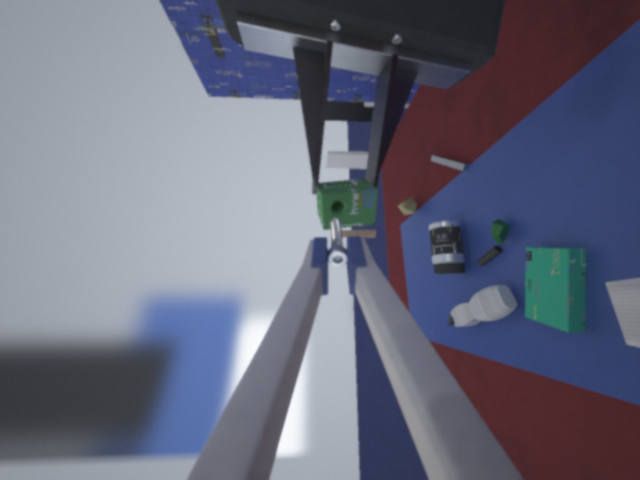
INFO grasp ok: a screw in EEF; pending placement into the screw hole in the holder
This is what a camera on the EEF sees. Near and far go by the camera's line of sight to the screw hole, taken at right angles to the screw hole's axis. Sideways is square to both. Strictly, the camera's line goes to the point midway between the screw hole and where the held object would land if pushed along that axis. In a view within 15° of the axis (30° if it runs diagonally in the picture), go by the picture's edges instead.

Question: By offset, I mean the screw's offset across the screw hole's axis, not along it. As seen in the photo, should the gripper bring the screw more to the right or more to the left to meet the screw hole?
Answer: It should bring it more to the right.
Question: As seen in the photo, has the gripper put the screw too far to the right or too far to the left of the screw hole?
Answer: It has put it too far to the left.
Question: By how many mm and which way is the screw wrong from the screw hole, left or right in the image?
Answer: 5.7 mm left
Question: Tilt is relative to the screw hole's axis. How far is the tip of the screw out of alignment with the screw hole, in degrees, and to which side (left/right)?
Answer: 11 degrees, right
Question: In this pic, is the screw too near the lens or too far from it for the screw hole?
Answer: Too far
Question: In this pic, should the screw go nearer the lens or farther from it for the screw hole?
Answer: Nearer
